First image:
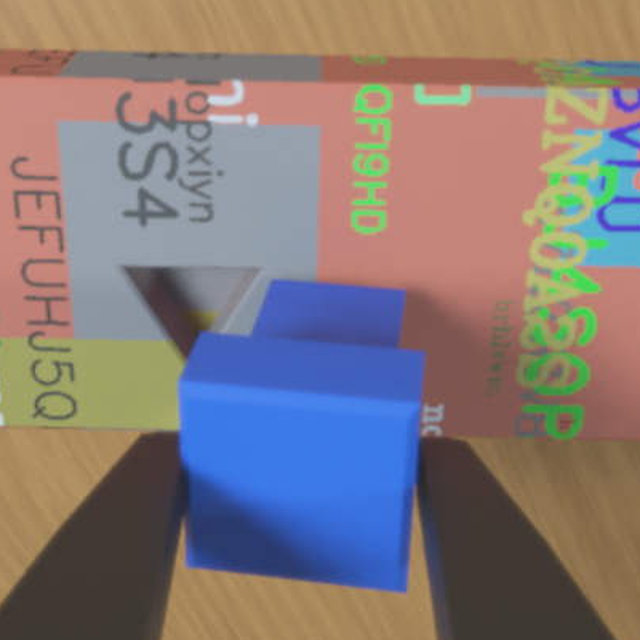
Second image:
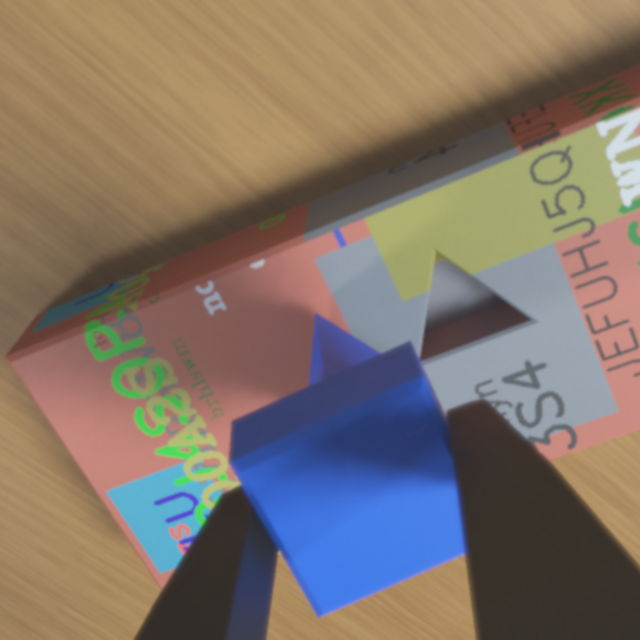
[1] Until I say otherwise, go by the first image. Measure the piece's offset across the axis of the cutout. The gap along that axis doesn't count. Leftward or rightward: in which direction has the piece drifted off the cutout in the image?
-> Rightward

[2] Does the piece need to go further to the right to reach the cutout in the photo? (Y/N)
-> N

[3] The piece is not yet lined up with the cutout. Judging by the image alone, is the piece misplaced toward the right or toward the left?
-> Toward the right

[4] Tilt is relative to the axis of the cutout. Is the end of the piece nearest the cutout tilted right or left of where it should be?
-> right

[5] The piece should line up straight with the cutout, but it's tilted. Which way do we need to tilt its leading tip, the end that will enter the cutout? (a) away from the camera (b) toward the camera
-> a

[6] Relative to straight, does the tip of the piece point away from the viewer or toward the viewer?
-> toward

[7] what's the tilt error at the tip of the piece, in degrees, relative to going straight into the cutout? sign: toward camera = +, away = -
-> +2°
